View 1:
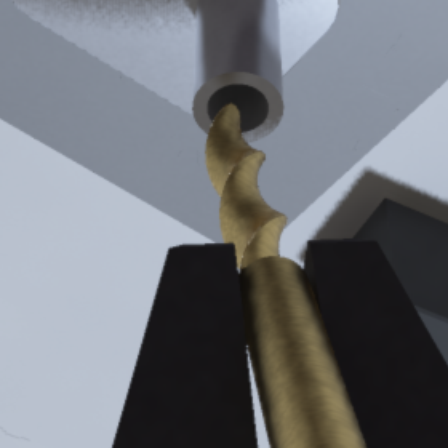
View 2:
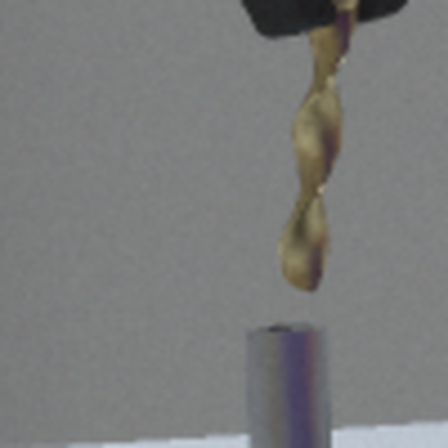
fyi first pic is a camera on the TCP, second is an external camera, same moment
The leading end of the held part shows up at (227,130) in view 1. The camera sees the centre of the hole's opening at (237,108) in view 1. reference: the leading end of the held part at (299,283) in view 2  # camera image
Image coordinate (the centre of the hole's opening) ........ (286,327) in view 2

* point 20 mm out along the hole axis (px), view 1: (238,238)
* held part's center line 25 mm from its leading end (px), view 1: (256,233)
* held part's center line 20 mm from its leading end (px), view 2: (318,125)
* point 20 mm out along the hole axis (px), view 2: (280,159)
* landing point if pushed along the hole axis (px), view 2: (301,327)
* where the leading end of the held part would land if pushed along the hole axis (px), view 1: (227,98)
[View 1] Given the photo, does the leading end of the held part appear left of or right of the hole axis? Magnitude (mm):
1 mm left
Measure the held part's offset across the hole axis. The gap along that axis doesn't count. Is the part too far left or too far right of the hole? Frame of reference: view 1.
left
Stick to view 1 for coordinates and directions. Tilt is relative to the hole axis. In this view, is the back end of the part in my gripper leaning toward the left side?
No
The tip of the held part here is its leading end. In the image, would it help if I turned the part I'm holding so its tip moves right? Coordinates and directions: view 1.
Yes
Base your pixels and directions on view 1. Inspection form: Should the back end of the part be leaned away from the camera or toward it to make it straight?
The back end should be leaned 18° away from the camera.
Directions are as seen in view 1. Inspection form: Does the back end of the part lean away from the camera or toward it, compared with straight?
The back end leans 18° toward the camera.
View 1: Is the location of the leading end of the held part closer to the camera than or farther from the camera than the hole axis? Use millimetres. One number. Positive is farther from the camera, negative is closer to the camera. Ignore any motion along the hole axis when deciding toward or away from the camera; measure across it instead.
-1
